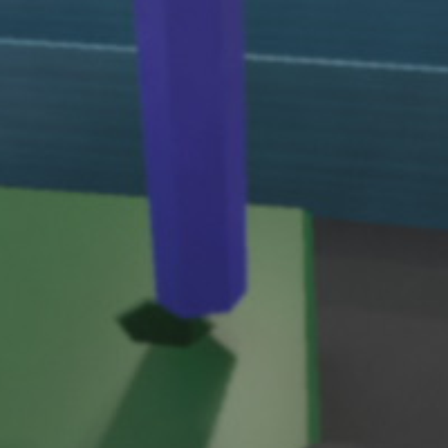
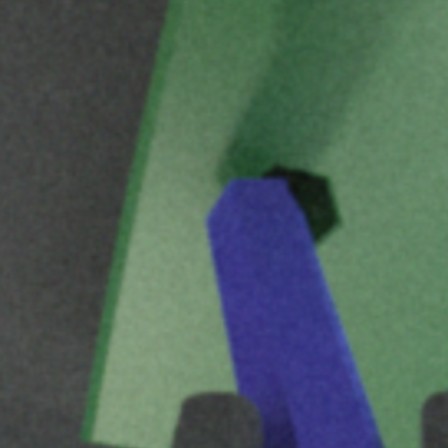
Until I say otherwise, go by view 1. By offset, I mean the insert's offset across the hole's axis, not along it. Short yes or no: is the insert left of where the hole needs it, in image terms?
No
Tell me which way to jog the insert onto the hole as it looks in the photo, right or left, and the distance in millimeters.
Left, 4.2 millimeters
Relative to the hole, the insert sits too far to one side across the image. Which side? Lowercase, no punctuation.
right
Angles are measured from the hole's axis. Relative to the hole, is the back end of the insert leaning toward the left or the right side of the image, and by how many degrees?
Toward the left side, 7 degrees
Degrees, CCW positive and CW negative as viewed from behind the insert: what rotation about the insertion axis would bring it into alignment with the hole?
-11°
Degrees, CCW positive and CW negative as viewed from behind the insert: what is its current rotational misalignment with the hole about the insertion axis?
11°
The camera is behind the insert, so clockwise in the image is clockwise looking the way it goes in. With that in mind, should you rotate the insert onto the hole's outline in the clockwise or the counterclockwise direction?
Rotate it in the clockwise direction.
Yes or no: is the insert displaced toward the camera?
Yes
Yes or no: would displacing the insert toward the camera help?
No
